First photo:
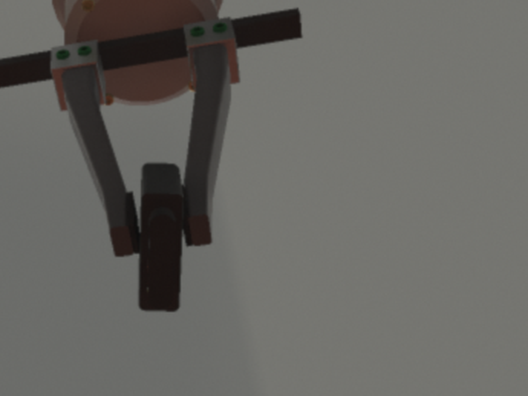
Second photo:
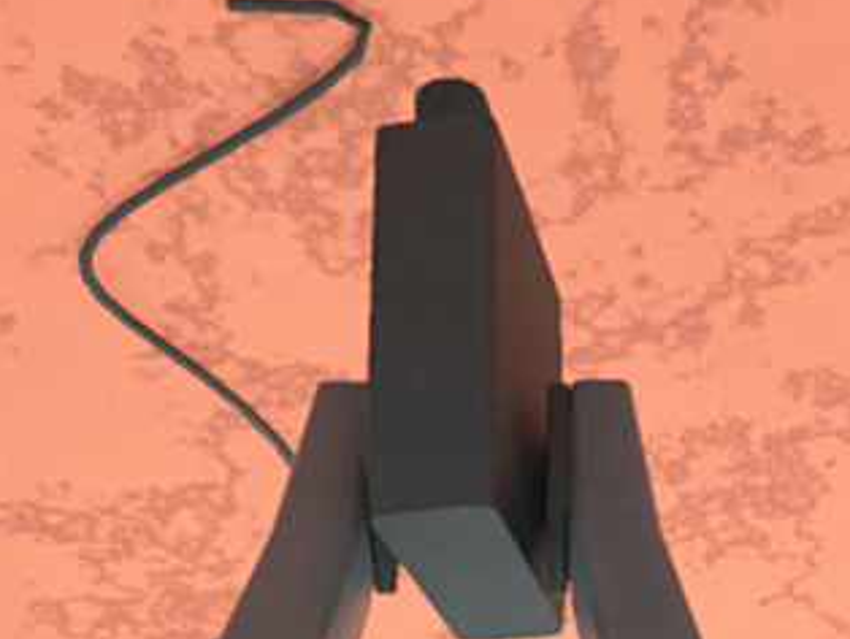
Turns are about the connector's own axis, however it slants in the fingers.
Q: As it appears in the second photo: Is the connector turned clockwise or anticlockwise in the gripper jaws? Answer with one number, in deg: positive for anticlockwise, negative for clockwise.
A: +11
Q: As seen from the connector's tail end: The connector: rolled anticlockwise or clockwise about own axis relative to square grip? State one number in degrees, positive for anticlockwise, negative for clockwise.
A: +11
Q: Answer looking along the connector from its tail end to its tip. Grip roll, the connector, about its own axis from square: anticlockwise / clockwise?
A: anticlockwise
